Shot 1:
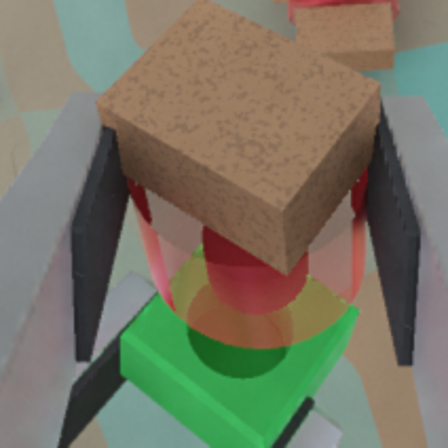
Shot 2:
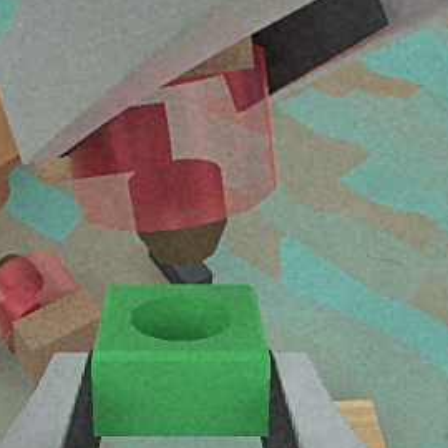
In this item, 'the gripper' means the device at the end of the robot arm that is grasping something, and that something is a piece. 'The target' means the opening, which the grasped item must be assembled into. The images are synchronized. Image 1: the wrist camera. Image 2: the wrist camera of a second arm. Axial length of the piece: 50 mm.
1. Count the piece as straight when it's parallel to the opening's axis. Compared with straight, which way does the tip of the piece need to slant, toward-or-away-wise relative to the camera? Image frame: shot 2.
Toward the camera

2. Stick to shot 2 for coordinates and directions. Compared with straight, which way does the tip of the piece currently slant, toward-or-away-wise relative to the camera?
Away from the camera

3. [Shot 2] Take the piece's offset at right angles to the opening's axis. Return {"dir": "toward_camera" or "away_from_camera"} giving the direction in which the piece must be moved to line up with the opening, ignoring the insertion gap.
{"dir": "toward_camera"}

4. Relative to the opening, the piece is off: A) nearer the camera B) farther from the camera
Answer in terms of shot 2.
B
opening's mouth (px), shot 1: [240, 324]
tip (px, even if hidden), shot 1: [259, 282]
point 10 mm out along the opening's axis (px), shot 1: [245, 296]
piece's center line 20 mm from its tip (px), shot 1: [252, 216]
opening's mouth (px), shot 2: [181, 317]
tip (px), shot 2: [185, 250]
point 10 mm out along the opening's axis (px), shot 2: [181, 266]
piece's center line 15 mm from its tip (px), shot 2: [174, 174]
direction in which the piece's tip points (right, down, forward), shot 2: [0.14, 0.91, 0.38]
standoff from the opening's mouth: 12.2 mm
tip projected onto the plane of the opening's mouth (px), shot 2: [185, 311]
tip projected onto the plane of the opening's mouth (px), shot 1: [252, 316]
